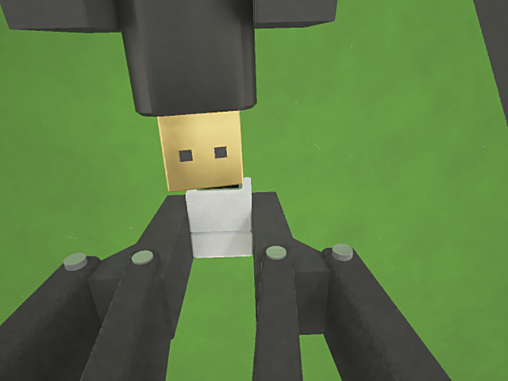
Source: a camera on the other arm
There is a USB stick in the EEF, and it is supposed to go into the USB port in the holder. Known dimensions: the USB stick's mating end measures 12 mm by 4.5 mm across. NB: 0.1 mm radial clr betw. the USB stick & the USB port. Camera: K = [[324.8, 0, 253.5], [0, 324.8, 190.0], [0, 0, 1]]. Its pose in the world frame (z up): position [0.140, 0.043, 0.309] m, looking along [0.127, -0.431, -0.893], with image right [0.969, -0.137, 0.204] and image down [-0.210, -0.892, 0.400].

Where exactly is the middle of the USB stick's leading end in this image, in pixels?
[205, 183]
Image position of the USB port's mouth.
[219, 185]
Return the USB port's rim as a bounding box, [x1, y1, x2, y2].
[199, 182, 239, 189]
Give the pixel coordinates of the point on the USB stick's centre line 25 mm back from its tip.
[188, 12]
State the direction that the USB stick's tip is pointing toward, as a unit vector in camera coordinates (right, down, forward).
[0.04, 0.92, 0.39]
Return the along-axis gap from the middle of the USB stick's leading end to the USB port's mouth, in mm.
20 mm
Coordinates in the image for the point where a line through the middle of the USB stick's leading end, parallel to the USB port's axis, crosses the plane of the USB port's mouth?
[215, 281]
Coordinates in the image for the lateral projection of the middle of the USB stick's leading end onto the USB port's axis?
[214, 122]
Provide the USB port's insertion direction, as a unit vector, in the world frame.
[-0.11, -0.99, -0.01]
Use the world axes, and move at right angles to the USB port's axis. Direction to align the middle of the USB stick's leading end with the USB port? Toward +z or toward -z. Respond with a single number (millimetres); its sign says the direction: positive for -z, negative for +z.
+45
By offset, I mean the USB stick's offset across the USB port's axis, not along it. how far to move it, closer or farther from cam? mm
farther, 45 mm
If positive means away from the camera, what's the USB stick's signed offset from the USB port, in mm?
-45 mm
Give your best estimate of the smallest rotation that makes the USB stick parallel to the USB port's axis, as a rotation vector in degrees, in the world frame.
[2, 0, 0]
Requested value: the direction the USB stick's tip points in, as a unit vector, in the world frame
[-0.11, -0.99, 0.03]
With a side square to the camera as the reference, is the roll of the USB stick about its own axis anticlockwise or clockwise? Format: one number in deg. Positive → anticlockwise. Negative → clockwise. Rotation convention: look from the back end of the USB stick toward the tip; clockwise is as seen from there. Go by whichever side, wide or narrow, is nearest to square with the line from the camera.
+3
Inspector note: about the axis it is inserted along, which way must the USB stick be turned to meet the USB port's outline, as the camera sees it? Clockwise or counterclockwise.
clockwise
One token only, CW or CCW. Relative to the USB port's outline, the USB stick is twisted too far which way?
CCW
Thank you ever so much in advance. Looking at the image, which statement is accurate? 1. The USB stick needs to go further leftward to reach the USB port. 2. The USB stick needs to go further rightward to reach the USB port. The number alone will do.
2
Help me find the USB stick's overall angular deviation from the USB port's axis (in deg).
2°
